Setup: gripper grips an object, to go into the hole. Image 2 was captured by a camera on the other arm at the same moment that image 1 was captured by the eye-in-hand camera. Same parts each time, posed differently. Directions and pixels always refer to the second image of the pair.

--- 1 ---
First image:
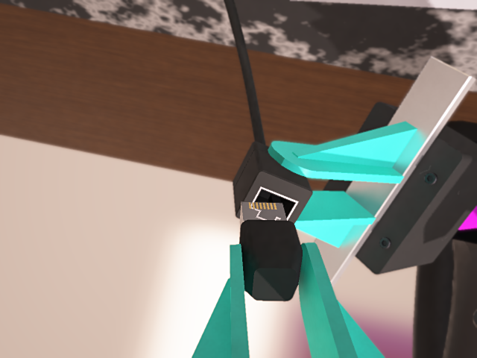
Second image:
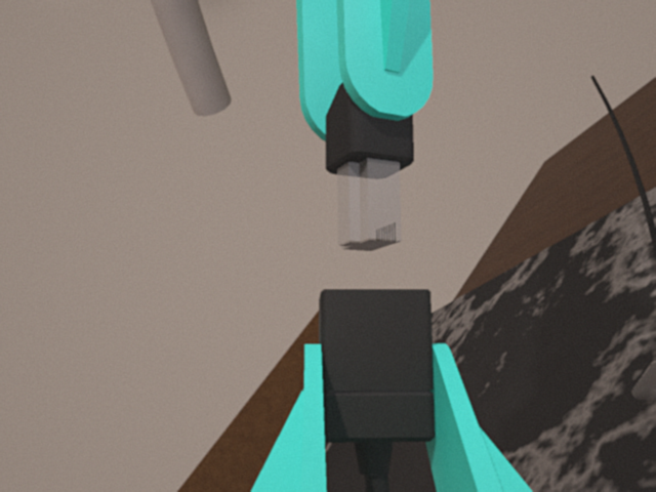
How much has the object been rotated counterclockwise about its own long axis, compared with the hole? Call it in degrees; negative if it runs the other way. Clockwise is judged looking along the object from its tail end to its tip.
22

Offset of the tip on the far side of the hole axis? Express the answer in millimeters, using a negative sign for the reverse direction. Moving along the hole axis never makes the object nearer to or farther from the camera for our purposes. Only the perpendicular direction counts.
6

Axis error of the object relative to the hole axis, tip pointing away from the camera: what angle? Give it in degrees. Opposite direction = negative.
0

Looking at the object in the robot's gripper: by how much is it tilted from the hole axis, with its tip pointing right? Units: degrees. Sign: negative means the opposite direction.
0

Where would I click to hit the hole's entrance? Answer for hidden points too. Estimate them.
[370, 294]

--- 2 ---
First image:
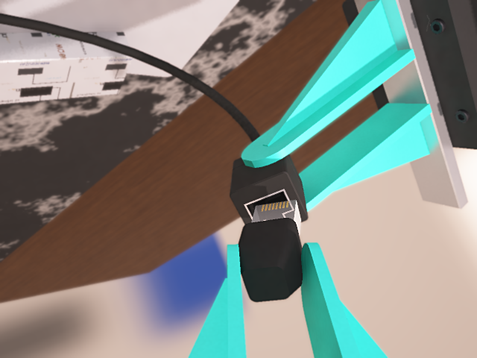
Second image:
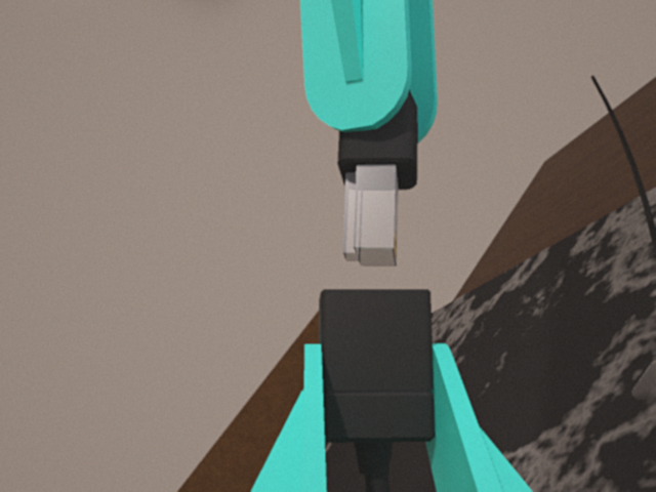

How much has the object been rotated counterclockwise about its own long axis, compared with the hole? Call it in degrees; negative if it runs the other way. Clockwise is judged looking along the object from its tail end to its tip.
-10

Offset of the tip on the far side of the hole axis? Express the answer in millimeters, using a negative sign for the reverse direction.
-3

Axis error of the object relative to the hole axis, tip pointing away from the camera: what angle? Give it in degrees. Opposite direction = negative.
-7

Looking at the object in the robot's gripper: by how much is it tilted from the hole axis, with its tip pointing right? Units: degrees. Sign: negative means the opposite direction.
-3

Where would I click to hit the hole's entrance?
[370, 294]

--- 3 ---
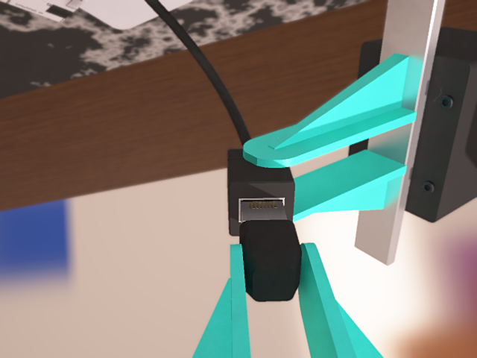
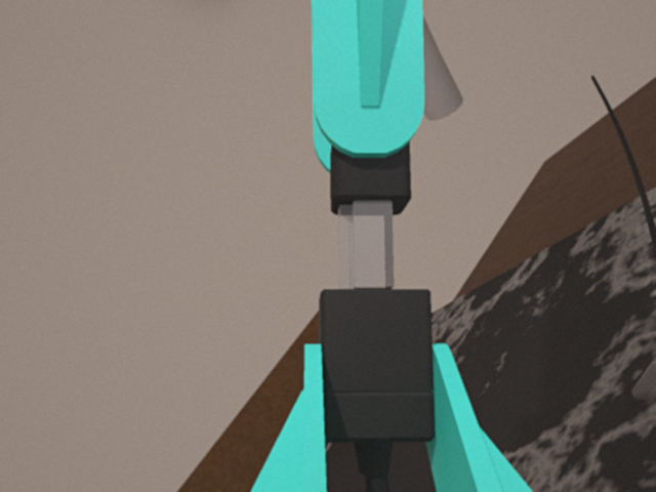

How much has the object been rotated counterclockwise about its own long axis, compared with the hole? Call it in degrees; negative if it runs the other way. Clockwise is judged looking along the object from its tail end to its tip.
0

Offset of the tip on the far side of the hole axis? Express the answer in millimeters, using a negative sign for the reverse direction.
0

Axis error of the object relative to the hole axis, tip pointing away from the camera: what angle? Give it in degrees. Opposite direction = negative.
0

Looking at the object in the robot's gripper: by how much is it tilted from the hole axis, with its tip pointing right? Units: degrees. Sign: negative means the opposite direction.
0

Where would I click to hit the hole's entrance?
[370, 294]
